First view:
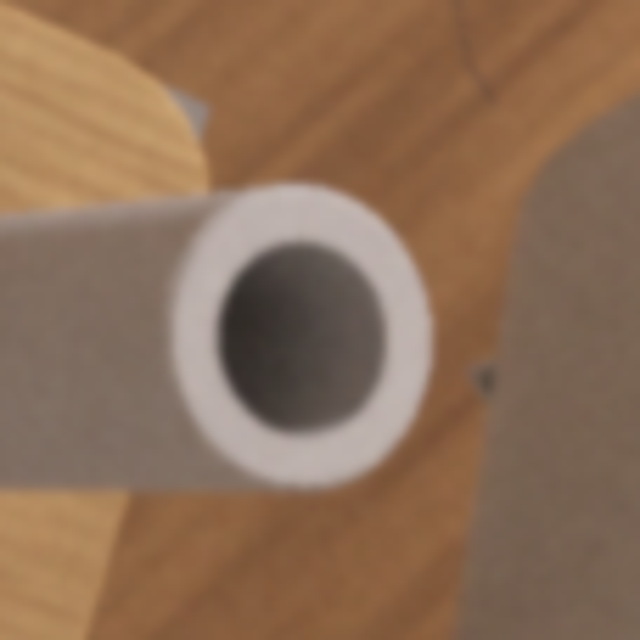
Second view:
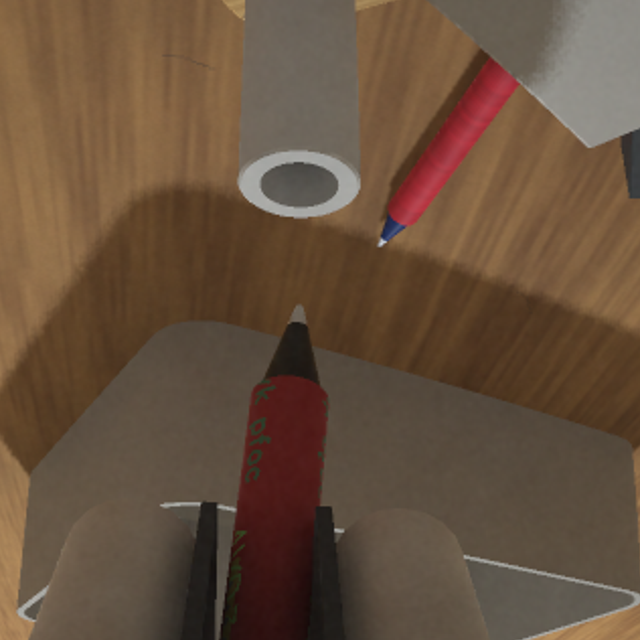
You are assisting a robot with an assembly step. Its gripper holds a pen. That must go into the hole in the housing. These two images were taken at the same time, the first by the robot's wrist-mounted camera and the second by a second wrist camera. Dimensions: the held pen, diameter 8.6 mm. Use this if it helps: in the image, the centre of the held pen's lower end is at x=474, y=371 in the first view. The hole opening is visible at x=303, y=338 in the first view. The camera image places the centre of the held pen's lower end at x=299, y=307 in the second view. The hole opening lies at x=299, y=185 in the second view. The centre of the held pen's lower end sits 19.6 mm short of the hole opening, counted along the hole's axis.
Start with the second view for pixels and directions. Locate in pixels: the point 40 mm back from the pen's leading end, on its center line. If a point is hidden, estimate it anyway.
x=266, y=618

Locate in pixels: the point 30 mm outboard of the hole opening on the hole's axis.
x=296, y=399

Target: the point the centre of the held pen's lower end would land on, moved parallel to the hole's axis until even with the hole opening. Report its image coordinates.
x=301, y=170

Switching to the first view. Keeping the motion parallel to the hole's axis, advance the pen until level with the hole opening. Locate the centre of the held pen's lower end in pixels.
x=262, y=379

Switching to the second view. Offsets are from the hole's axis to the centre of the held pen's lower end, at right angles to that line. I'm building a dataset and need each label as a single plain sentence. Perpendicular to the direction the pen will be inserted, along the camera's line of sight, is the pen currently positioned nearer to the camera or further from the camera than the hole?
It is positioned nearer to the camera.

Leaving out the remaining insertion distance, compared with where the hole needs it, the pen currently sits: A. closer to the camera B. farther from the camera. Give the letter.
A

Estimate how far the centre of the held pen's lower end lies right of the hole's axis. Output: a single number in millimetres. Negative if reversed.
0.2

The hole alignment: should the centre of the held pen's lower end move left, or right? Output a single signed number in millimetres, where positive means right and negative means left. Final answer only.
-0.2

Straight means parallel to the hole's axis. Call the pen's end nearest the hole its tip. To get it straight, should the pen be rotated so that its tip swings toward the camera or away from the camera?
Toward the camera

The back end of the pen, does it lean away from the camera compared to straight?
No

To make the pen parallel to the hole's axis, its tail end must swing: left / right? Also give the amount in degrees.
Right, 4°

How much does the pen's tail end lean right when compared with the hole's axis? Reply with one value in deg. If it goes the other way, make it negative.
-4

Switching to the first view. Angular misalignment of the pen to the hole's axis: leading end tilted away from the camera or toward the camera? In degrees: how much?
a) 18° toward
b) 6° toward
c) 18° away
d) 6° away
d
